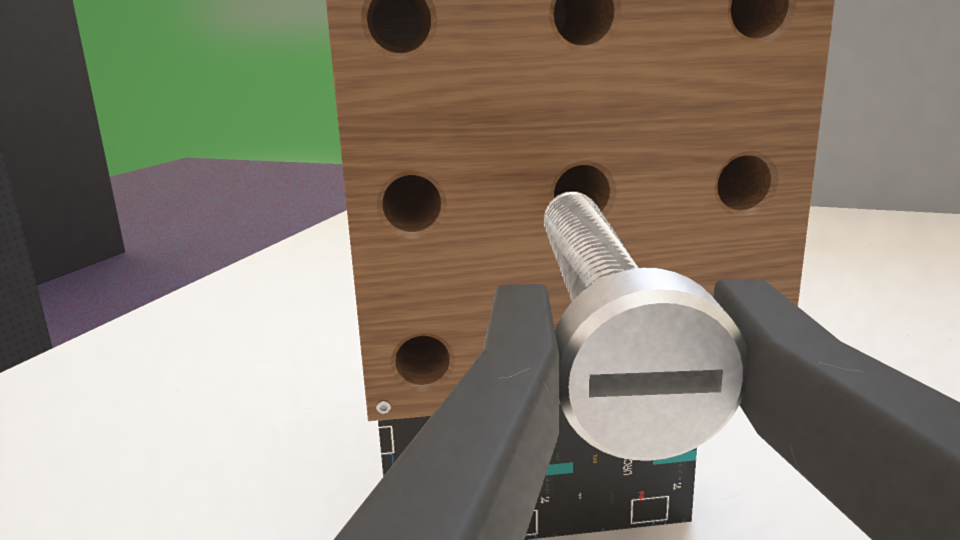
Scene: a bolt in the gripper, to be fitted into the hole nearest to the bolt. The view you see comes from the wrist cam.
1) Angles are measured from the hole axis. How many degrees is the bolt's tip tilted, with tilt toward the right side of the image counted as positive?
6°
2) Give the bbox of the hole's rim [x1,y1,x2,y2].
[555, 165, 611, 222]
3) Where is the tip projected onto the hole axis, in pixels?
[594, 204]
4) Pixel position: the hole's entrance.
[583, 194]
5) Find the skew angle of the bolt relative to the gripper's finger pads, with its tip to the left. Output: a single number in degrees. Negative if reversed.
2
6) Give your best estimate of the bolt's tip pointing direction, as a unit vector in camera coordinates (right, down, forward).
[-0.02, -0.33, 0.94]
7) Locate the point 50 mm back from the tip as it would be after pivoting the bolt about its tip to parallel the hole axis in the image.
[624, 276]
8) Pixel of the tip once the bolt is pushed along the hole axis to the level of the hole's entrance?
[560, 206]
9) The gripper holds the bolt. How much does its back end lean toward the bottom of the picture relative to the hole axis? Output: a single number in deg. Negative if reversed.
0
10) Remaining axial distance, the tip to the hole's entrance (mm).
13.0 mm
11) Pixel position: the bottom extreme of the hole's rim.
[581, 222]
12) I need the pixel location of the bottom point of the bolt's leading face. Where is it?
[569, 242]
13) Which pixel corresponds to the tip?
[570, 218]
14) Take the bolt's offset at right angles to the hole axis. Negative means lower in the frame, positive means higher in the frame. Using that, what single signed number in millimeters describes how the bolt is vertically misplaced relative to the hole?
-3.7 mm
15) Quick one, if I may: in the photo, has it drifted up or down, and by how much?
Down, 3.7 mm
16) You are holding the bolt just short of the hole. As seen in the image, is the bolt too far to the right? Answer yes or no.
No
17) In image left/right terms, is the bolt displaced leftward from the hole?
Yes
